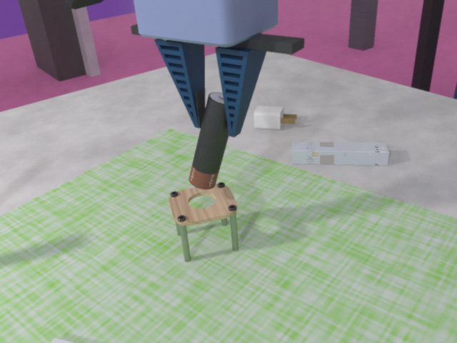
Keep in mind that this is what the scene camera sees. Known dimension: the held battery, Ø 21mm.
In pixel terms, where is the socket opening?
(202, 200)

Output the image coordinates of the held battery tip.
(202, 181)

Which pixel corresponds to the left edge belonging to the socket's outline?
(188, 201)

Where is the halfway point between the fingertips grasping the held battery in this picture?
(217, 130)

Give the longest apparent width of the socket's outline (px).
28 px

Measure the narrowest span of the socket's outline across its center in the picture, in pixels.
16 px

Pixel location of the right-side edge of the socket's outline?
(216, 198)

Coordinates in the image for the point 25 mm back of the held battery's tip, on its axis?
(209, 154)

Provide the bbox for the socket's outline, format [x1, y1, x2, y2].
[188, 192, 216, 208]

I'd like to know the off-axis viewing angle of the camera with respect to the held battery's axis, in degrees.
58 degrees

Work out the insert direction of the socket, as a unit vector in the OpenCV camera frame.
[0.07, 0.86, 0.50]

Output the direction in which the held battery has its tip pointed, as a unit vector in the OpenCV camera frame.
[-0.24, 0.83, 0.50]

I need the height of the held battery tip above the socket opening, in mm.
14.2 mm

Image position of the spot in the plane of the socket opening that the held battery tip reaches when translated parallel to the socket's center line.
(203, 197)

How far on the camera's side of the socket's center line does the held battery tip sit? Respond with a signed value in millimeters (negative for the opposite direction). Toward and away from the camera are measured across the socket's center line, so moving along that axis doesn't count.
-3.4

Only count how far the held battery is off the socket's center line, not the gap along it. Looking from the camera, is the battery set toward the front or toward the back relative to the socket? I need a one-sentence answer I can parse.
It is set toward the back.

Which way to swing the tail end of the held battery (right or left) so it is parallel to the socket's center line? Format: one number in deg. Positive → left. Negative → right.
17
